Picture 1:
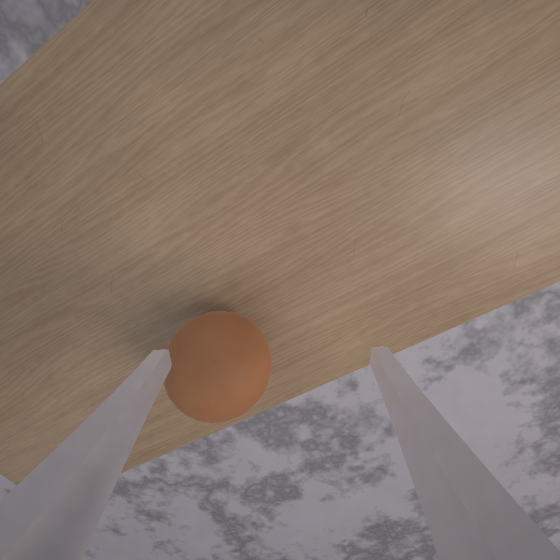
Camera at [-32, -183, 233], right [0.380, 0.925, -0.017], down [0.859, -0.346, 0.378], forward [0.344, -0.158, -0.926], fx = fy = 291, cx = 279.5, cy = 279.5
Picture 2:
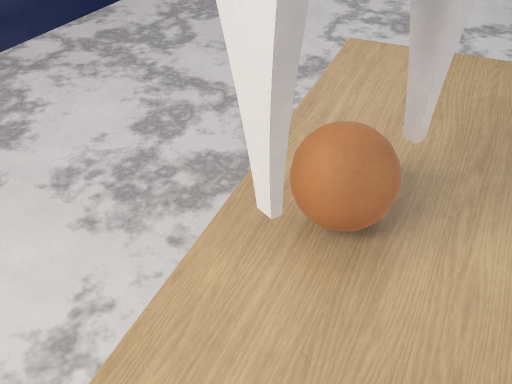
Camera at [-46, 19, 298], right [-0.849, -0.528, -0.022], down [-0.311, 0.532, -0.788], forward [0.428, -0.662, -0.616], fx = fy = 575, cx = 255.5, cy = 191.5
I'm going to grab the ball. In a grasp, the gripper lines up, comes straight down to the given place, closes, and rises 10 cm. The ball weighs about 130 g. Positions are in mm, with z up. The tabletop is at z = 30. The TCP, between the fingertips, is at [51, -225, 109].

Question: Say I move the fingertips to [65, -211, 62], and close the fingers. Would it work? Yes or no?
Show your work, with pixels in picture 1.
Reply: Open fingertips: [224, 323] and [377, 321]
Their height above the table: 32 mm
Way in: a finger hits the ball at [207, 358].
Answer: No

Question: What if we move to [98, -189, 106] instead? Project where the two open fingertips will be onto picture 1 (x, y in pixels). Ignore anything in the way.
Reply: [269, 398] and [454, 396]

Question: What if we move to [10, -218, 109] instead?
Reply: [138, 285] and [360, 280]

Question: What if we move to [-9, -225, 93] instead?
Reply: [121, 244] and [328, 240]
